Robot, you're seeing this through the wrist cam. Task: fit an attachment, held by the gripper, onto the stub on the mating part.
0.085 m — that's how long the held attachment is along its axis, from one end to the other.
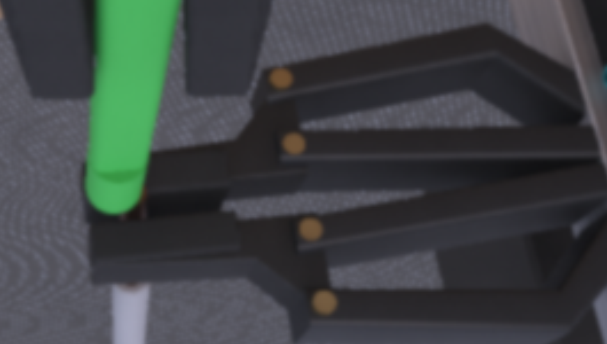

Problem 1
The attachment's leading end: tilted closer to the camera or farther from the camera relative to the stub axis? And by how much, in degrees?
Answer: 4° farther

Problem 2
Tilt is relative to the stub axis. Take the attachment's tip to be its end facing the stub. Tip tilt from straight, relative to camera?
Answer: 4° away from the camera.

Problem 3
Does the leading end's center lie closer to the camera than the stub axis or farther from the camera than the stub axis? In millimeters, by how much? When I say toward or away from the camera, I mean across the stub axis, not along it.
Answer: 0.2 mm closer
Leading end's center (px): (113, 187)
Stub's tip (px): (133, 192)
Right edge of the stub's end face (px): (146, 193)
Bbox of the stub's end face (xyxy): [119, 180, 146, 205]
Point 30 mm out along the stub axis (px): (135, 123)
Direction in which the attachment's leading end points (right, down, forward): [-0.06, 0.24, 0.97]
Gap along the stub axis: 3.3 mm
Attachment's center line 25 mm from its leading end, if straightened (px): (112, 129)
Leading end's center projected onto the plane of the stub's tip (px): (113, 193)
